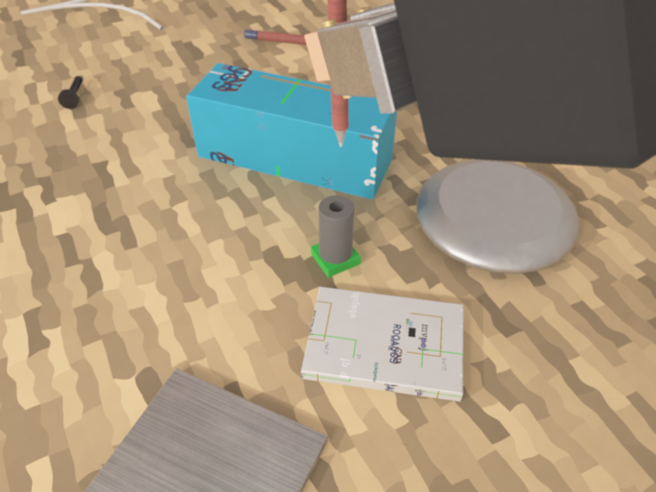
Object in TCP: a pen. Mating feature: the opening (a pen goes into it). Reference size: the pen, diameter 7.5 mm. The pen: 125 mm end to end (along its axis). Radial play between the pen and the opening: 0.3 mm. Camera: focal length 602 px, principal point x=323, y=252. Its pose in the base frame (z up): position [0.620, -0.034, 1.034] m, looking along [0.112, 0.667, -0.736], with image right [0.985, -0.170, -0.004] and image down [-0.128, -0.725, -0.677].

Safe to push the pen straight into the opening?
Not yet. Swing the pen's top 2.3 degrees right, pivoting on its lower end. Move the pen 1.7 mm left and 2.2 mm away from the camera. Then guide it straight in.
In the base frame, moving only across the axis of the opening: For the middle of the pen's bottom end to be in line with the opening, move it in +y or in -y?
+y
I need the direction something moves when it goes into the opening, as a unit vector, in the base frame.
[0.00, 0.00, -1.00]
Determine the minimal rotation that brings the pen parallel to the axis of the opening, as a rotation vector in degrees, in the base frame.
[0, 2, 0]
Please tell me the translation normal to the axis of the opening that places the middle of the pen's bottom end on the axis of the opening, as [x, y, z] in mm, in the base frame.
[-1.3, 2.5, 0.0]
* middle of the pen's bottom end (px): x=341, y=146
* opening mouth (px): x=336, y=206
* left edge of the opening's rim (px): x=328, y=206
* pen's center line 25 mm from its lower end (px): x=339, y=101
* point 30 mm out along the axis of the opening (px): x=337, y=161
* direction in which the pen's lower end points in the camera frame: [0.04, 0.67, 0.74]
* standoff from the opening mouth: 41.1 mm
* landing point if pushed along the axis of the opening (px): x=339, y=209
